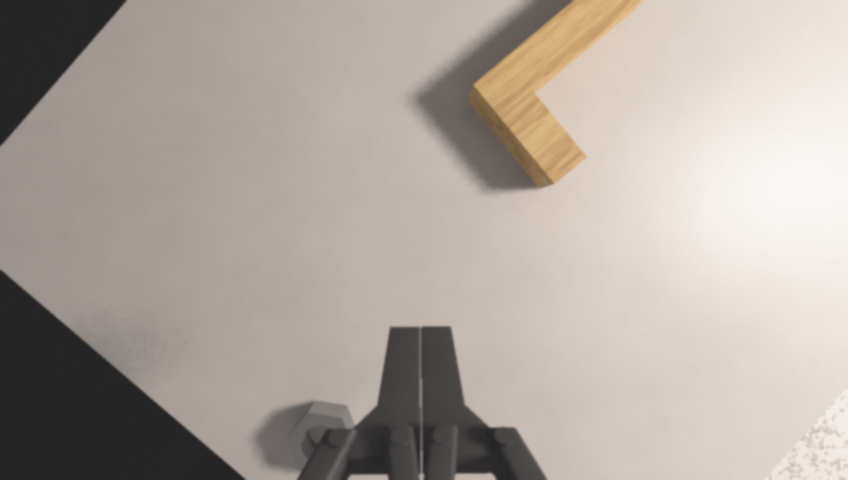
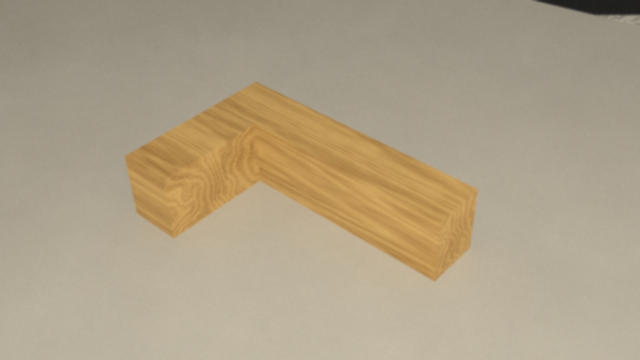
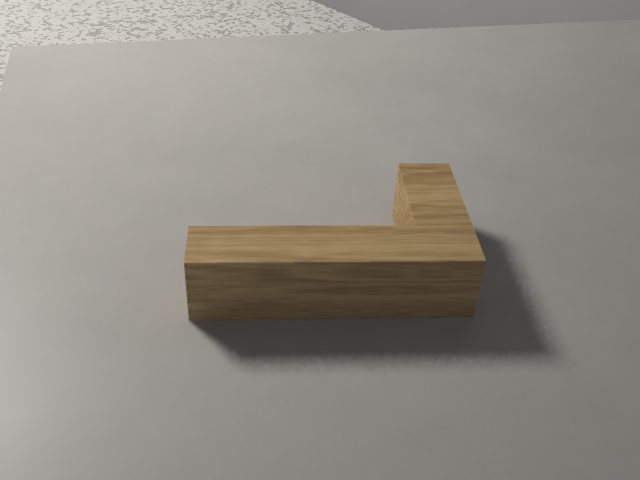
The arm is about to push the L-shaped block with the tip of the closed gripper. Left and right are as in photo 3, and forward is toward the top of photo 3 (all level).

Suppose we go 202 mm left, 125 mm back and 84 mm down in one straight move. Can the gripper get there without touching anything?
Yes
